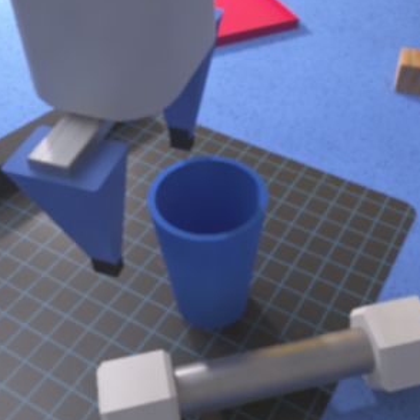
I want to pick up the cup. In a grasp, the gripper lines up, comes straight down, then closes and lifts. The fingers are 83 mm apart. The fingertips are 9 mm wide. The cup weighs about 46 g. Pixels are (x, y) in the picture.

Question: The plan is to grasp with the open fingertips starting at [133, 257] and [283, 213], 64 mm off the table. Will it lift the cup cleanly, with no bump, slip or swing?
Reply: Yes.
